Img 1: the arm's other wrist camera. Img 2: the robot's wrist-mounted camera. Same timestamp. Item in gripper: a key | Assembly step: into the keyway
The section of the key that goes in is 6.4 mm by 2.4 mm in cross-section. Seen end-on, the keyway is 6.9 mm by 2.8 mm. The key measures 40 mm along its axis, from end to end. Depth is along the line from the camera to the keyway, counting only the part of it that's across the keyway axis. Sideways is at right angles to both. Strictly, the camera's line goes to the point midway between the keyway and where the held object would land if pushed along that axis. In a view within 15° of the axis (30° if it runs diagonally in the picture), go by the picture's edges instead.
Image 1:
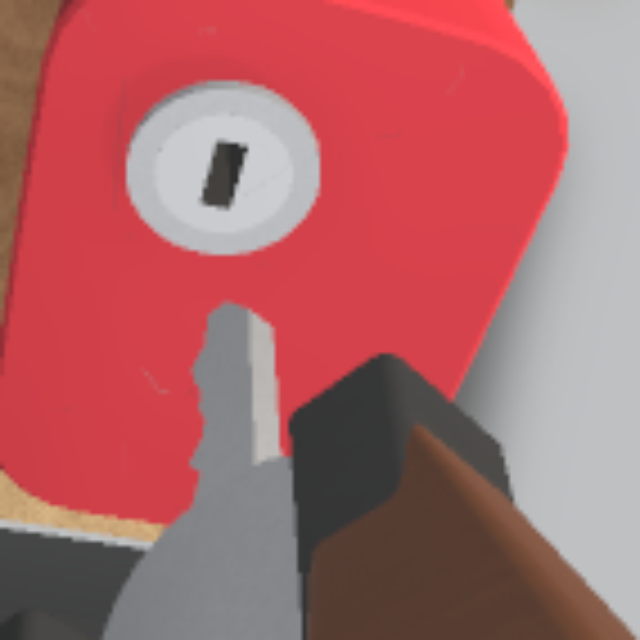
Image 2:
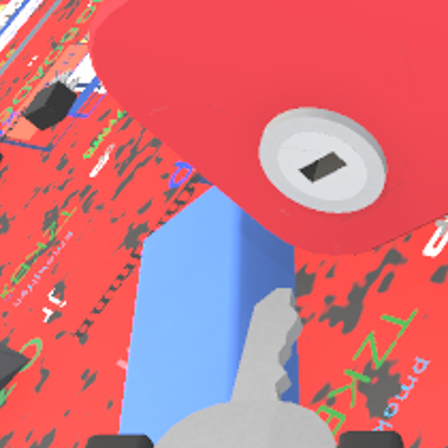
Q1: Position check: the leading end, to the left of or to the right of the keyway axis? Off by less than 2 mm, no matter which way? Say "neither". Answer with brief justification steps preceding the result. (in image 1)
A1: Leading end at [228, 317], keyway at [223, 175]
Gap along the axis ≈ 23.7 mm
Pushed straight in, it lands at [225, 168]
Its miss has a component of 1.7 px to the right
Scale that way ≈ 11.19 px/mm
Offset = 1.7 / 11.19 = 0.2 mm
So: neither

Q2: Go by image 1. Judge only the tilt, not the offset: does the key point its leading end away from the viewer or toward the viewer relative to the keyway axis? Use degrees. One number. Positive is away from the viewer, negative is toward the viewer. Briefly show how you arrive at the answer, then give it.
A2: Leading end at [228, 317]
20 mm back along its center line: [232, 519]
If it were straight, that would be at [231, 507]
The difference has a component of 12.5 px away from the viewer
At about 11.41 px/mm, that's 12.5 / 11.41 = 1.1 mm
Its tail end leans asin(1.1 / 20) = 3° that way, so its leading end points toward the viewer
So: -3

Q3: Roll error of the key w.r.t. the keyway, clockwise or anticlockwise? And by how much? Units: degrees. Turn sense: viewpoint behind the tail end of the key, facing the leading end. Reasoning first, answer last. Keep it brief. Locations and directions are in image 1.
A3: Across its leading end, its midline runs from [219, 324] to [237, 310]
Matched to the keyway, that would run from [225, 327] to [231, 307]
So it's rolled about 31° clockwise
So: Clockwise, 31 degrees

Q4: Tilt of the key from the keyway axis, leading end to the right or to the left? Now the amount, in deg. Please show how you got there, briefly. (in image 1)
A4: Leading end at [228, 317]
20 mm back along its center line: [232, 519]
If it were straight, that would be at [231, 507]
The difference has a component of 0.3 px to the right
At about 16.4 px/mm, that's 0.3 / 16.4 = 0.0 mm
Its tail end leans asin(0.0 / 20) = 0° that way
So: 0 degrees
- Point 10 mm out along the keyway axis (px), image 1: [224, 230]
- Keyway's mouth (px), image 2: [322, 167]
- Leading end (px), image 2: [286, 294]
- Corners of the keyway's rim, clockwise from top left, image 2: [298, 169], [333, 150], [347, 164], [312, 183]
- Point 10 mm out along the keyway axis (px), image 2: [309, 217]
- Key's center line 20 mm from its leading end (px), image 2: [257, 417]
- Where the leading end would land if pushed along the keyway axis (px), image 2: [319, 169]
